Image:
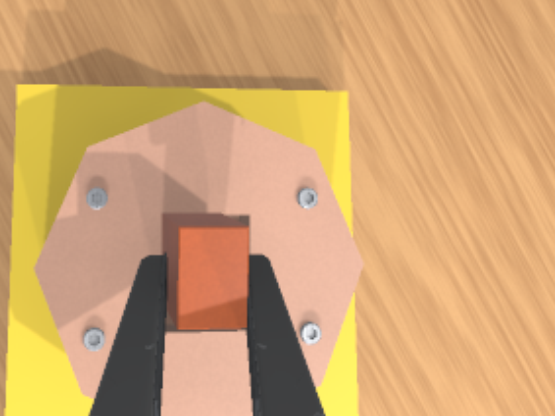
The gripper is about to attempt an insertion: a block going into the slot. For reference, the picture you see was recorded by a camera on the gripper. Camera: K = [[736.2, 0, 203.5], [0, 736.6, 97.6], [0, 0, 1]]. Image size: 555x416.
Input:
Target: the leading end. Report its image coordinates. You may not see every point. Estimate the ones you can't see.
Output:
[190, 255]
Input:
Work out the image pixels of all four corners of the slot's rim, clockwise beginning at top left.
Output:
[162, 215], [250, 215], [251, 330], [161, 333]
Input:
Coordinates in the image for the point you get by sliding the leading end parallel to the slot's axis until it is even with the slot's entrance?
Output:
[188, 254]
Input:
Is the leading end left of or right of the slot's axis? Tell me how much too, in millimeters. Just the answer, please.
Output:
Left, 3.4 mm
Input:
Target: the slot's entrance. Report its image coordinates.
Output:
[206, 273]
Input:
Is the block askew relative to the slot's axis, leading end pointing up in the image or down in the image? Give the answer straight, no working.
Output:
Up
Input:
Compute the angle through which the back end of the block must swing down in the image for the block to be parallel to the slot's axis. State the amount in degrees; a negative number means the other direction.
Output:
-5
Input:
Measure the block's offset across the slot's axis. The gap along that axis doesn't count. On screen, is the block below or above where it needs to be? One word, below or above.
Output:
above
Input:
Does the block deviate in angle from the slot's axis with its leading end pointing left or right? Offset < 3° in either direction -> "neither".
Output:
neither
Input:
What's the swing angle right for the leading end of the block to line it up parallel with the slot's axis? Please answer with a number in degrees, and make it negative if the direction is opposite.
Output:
1
